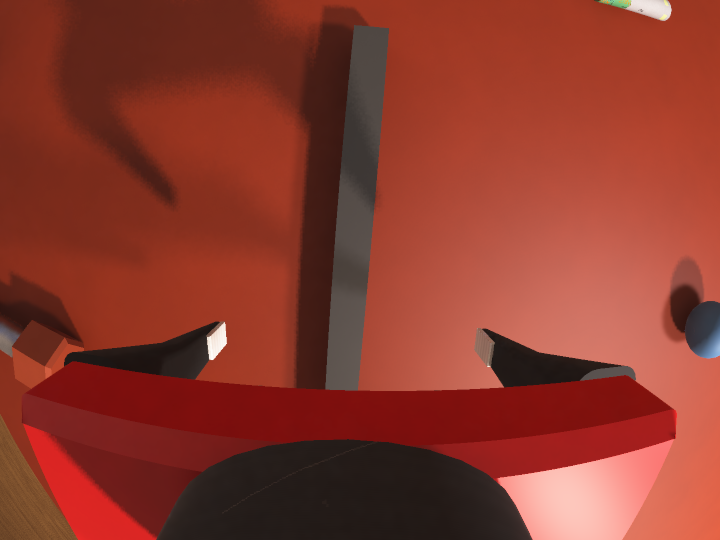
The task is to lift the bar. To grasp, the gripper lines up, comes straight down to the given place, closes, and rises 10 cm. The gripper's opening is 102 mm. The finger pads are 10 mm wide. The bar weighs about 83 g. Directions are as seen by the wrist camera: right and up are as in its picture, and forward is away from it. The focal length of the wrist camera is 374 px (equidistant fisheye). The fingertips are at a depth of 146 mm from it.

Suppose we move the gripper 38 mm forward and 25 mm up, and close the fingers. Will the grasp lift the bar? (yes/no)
yes

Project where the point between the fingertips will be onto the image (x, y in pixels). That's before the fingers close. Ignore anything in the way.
(352, 273)
